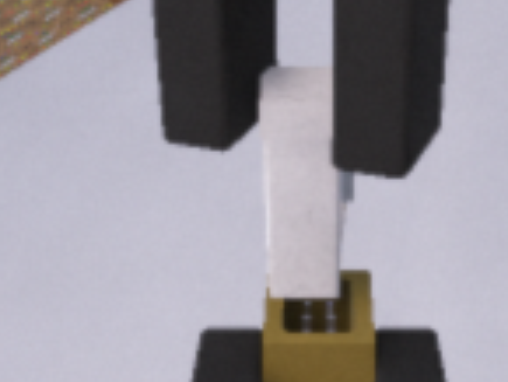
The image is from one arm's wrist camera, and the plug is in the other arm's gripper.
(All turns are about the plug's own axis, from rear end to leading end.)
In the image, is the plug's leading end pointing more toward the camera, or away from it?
away
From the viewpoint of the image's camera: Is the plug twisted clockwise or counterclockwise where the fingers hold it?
counterclockwise
